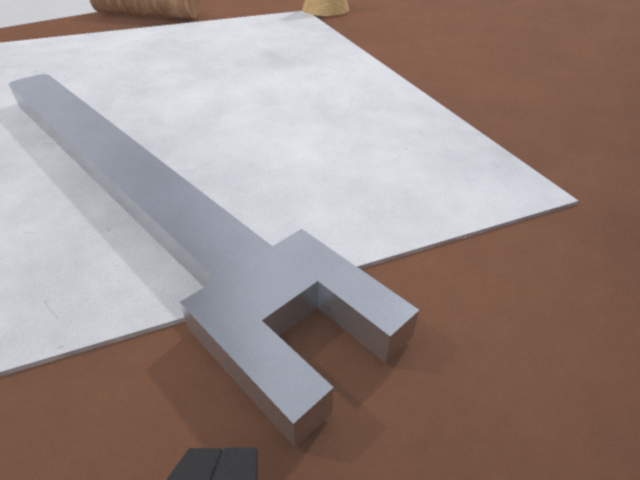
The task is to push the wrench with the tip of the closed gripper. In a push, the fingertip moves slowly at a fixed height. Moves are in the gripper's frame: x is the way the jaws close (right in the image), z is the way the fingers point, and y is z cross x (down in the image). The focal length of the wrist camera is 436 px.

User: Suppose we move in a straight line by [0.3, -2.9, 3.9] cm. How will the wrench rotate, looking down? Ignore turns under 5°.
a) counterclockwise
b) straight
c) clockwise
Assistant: a
